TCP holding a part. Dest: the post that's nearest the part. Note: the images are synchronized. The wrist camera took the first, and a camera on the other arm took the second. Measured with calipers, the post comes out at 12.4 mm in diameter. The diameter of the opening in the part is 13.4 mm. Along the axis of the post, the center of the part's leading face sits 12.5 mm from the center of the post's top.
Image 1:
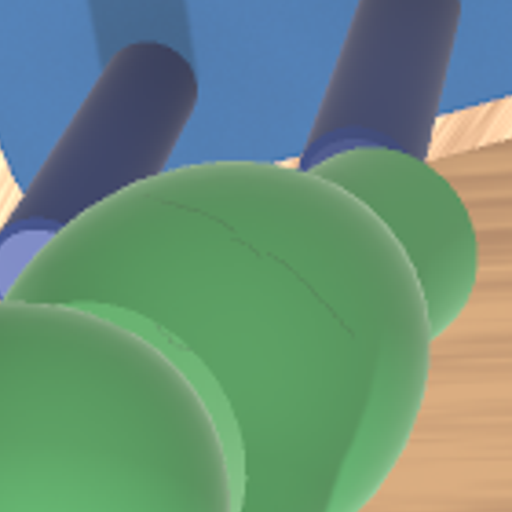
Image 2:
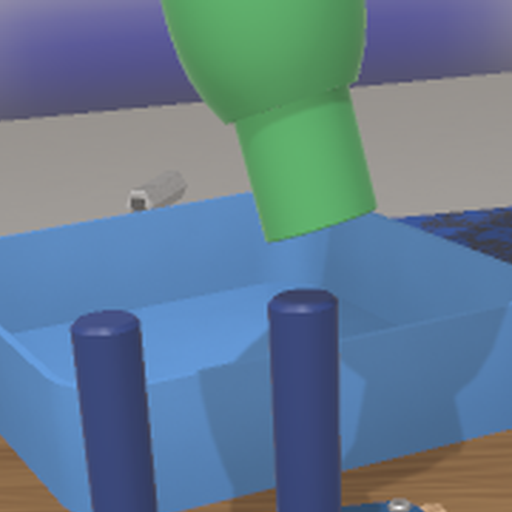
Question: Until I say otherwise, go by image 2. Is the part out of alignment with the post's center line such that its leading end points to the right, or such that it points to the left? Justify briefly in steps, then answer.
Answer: Leading end at [321, 225]
30 mm back along its center line: [274, 39]
If it were straight, that would be at [317, 31]
The difference has a component of 43.5 px to the left
At about 6.29 px/mm, that's 43.5 / 6.29 = 6.9 mm
Its tail end leans asin(6.9 / 30) = 13° that way, so its leading end points to the right
Answer: right
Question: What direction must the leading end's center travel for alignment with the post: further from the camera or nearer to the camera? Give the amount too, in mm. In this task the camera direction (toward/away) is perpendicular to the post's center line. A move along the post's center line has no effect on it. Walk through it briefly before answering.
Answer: Image 2: leading end at [321, 225], post at [302, 297]
Image 1: leading end at [379, 248], post at [355, 188]
Let g be the gap along the axis, d the offset away from image 2's camera, and s the offset to the right in image 2
s ≈ 3.6 mm
In image 2 it looks 11.6 mm out along the axis: 0.96 g + 0.29 d = 11.6
In image 1 it looks 4.8 mm out along the axis: 0.4 g - 0.84 d - 0.37 s = 4.8
Solving: g = 12.5 mm, d = -1.4 mm
Answer: further, 1.4 mm
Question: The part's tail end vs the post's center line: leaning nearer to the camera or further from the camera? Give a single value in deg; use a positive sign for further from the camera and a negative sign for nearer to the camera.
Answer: 10
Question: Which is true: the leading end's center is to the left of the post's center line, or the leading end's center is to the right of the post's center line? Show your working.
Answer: Leading end at [321, 225], post at [302, 297]
Gap along the axis ≈ 12.5 mm
Pushed straight on, it lands at [323, 298]
Its miss has a component of 20.6 px to the right
Scale that way ≈ 5.77 px/mm
Offset = 20.6 / 5.77 = 3.6 mm
Answer: right
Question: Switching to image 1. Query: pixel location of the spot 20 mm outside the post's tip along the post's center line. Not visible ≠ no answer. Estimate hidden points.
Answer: [329, 273]
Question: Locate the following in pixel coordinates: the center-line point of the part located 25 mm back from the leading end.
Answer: [274, 325]
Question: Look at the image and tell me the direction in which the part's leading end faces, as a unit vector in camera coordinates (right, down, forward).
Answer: [0.43, -0.33, 0.84]
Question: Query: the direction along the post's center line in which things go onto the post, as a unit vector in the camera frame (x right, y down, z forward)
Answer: [0.18, -0.48, 0.86]
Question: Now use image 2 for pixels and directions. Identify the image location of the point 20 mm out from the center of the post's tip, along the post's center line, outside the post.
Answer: [298, 178]
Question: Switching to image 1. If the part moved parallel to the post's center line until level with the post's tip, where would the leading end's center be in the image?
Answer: [392, 197]
